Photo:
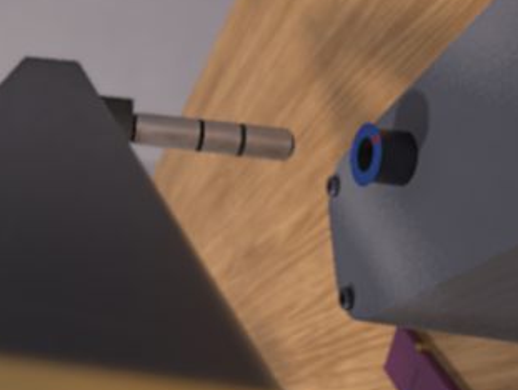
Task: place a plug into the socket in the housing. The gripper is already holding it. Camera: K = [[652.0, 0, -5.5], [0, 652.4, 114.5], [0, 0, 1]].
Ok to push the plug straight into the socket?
Yes. It's lined up and straight, so guide it straight in.
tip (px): [290, 145]
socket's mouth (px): [365, 154]
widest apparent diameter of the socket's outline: 36 px
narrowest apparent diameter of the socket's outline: 17 px
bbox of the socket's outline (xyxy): [356, 136, 374, 172]
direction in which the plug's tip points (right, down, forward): [0.99, 0.11, -0.11]
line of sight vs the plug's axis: 72.0 degrees
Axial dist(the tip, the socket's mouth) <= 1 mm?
no
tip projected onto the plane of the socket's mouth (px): [365, 153]
